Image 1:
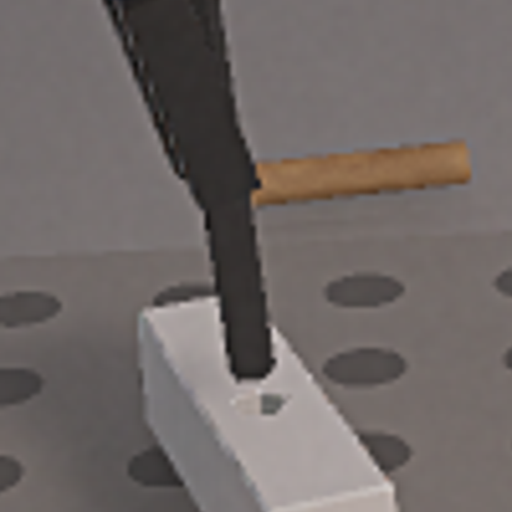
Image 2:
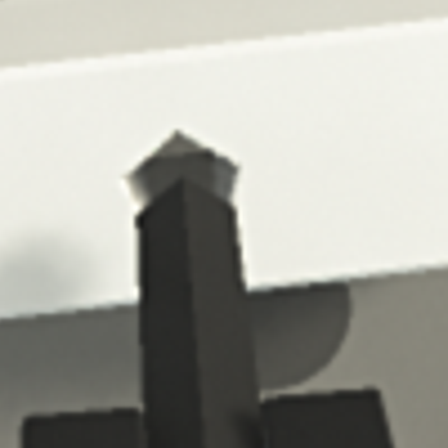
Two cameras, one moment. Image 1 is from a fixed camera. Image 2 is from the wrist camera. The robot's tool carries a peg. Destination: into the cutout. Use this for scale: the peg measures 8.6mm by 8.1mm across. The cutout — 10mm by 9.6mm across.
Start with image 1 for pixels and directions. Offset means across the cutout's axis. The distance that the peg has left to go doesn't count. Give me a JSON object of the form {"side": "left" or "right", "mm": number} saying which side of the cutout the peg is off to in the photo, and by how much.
{"side": "left", "mm": 1}

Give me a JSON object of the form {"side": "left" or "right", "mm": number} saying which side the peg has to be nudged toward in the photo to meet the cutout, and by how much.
{"side": "right", "mm": 1}

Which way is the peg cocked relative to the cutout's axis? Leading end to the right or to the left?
right

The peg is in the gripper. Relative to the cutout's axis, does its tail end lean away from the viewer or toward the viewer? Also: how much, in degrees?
0°

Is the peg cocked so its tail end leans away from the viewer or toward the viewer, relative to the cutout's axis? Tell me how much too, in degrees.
0°

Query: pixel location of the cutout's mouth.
(258, 403)

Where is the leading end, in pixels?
(252, 371)

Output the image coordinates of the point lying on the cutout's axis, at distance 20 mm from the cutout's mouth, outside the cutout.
(251, 303)

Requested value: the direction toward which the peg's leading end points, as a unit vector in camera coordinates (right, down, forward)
[0.10, 0.91, 0.39]

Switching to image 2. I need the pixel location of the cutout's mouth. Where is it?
(183, 191)

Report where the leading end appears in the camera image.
(186, 225)

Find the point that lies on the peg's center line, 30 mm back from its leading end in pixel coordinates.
(200, 391)

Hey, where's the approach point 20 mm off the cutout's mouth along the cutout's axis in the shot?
(193, 274)

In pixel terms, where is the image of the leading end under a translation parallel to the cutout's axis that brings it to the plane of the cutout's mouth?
(183, 199)

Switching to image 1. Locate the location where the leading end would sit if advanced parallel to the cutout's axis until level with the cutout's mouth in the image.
(254, 404)
